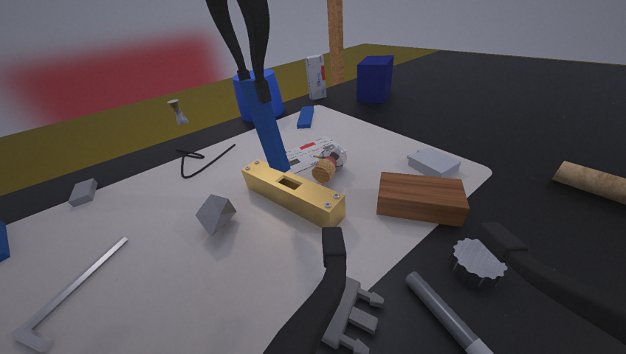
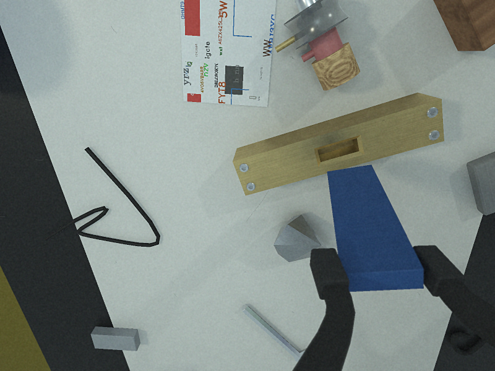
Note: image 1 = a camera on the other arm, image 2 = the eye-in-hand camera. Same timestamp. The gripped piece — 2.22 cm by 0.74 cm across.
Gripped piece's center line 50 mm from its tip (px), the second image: [365, 228]
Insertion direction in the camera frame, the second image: [0.05, -0.42, 0.90]
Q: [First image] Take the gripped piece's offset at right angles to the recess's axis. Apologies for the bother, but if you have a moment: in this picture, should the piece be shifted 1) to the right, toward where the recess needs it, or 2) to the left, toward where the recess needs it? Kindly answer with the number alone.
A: 1
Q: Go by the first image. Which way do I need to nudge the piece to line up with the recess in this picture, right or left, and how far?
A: Right, 4.9 mm
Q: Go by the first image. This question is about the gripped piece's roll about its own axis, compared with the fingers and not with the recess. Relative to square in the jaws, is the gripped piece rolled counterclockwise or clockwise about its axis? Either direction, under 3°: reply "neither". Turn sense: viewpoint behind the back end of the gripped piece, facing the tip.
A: Counterclockwise
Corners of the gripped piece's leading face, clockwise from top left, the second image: [326, 171], [371, 164], [372, 177], [328, 183]
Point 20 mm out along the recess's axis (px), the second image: [347, 163]
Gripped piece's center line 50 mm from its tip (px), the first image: [262, 115]
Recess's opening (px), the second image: [339, 151]
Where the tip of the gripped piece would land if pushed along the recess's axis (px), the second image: [340, 160]
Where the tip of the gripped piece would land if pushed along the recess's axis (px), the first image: [284, 185]
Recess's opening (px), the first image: [288, 182]
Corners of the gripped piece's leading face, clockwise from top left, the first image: [269, 167], [275, 163], [290, 169], [284, 173]
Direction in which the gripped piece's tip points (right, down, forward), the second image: [0.18, -0.45, 0.88]
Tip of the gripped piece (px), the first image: [280, 168]
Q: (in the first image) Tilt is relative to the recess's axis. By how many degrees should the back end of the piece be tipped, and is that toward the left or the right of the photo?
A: 4°, toward the right.
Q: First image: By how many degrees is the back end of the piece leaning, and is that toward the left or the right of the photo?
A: 4°, toward the left.
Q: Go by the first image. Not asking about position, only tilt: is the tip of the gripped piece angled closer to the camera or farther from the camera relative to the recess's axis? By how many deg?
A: Closer, 6°
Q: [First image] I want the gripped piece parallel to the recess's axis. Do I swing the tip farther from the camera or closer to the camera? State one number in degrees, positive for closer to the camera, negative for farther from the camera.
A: -6
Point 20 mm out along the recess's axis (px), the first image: [284, 165]
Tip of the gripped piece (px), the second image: [349, 174]
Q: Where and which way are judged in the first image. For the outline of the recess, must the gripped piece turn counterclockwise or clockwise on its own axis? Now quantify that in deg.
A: Counterclockwise, 4°
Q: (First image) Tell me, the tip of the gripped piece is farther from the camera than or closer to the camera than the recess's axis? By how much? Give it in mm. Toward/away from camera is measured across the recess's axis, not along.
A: Closer, 3.5 mm
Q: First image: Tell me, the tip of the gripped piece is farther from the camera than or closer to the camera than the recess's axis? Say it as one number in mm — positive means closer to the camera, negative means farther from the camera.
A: 3.5
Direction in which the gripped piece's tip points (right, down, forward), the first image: [0.20, 0.82, 0.53]
